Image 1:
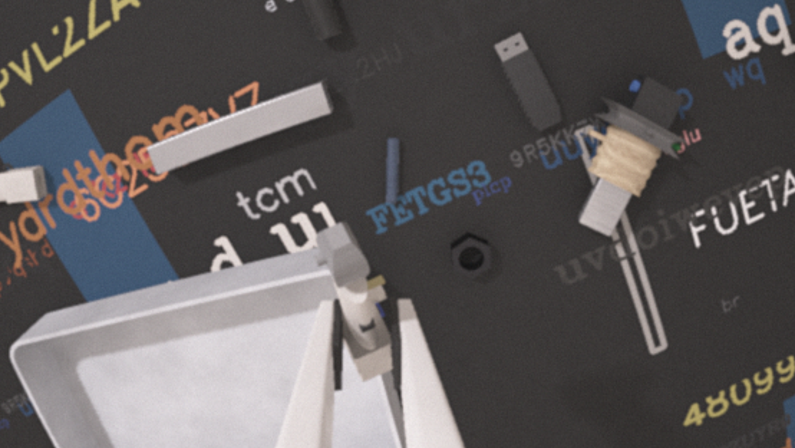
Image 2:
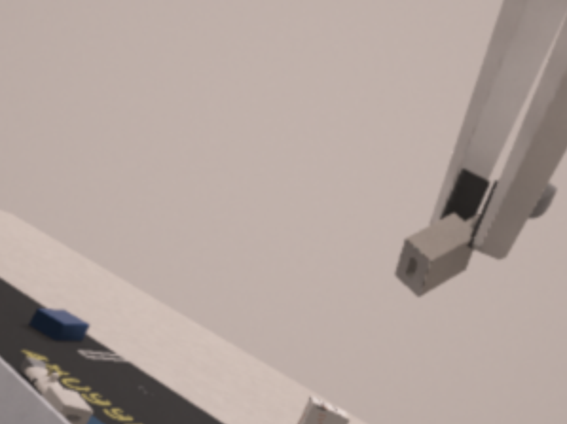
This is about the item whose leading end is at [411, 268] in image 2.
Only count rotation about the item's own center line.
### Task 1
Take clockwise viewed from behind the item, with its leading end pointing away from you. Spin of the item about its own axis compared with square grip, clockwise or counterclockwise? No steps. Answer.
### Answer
Counterclockwise
